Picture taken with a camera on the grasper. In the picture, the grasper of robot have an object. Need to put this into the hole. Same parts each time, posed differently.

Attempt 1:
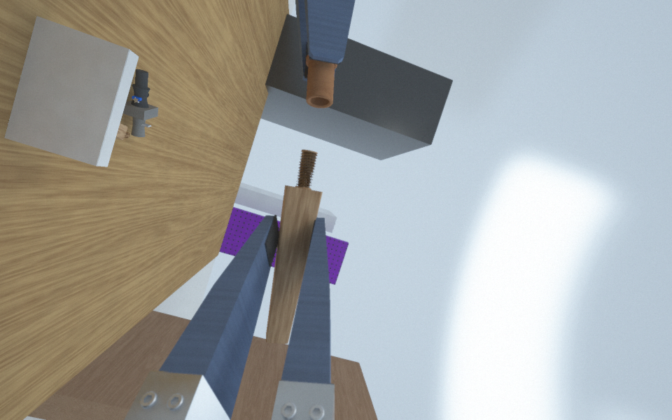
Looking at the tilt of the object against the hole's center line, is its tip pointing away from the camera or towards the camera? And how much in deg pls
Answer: towards, 9.7 degrees
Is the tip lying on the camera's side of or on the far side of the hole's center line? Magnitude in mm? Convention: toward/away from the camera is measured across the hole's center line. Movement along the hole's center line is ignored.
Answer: far side, 4.5 mm
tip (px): (309, 151)
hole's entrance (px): (319, 102)

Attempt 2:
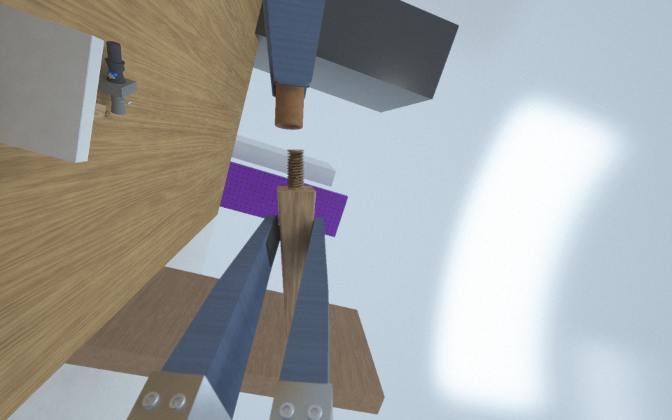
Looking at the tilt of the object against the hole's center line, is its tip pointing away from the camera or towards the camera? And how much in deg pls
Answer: towards, 10.2 degrees
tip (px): (295, 149)
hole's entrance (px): (288, 126)

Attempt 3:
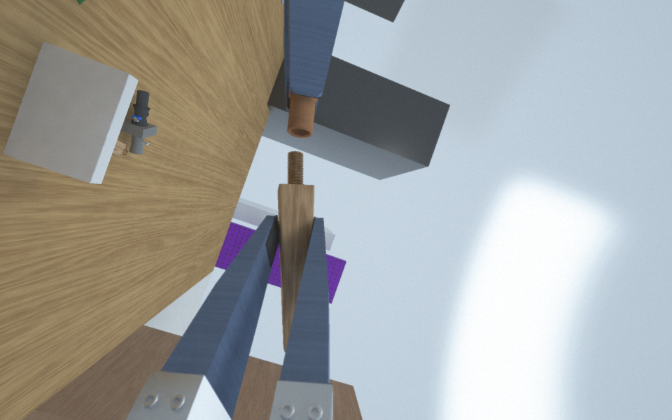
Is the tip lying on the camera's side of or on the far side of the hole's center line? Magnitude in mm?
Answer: far side, 3.2 mm
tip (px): (295, 153)
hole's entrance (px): (299, 133)

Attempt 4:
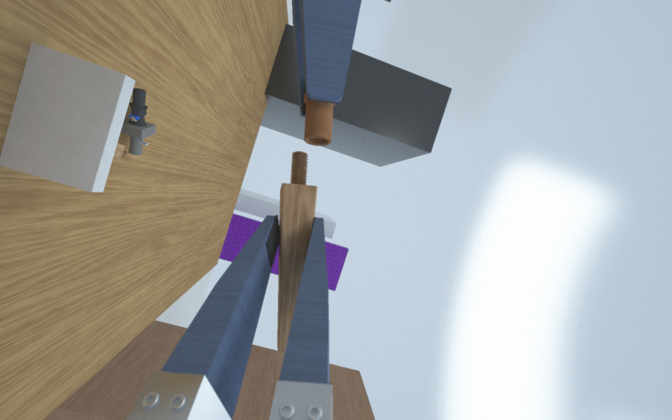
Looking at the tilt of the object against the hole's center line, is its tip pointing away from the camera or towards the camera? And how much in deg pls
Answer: away, 3.0 degrees
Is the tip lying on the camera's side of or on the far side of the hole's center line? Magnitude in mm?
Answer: far side, 16.9 mm
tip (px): (300, 153)
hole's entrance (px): (317, 141)

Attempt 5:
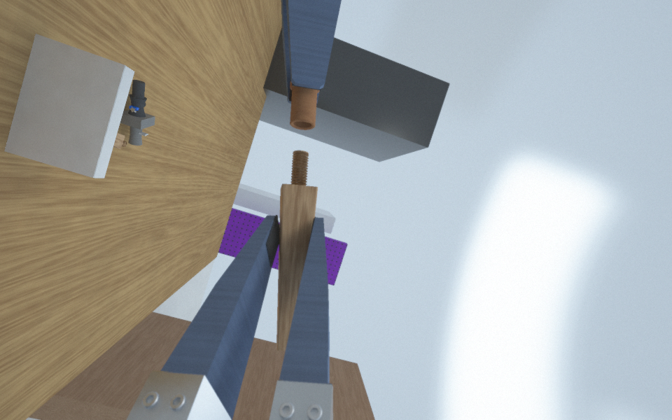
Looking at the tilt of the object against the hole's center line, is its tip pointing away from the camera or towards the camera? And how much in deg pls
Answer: 0.0 degrees
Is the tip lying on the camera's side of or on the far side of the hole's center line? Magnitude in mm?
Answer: 0.0 mm
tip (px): (300, 152)
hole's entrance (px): (302, 125)

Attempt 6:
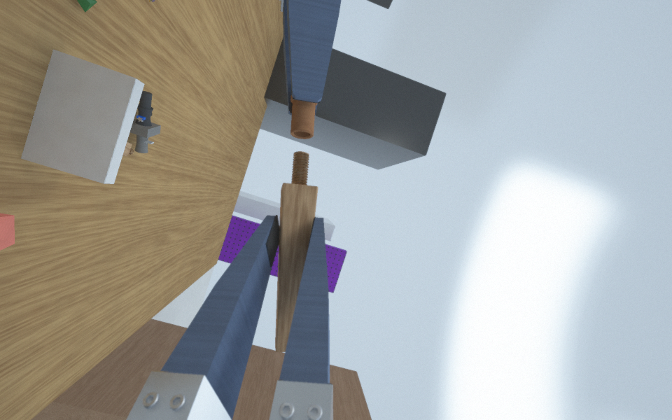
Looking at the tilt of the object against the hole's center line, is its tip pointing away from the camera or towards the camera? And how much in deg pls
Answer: away, 2.1 degrees
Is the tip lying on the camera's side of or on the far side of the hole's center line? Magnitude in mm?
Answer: camera's side, 15.1 mm
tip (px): (301, 154)
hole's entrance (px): (301, 135)

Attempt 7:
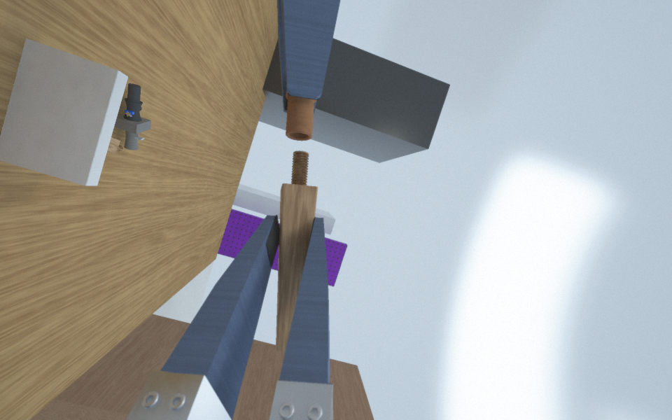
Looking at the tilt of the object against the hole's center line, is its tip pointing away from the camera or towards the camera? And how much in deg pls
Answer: away, 1.5 degrees
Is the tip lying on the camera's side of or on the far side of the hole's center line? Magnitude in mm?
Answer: far side, 7.7 mm
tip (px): (301, 153)
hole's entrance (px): (298, 136)
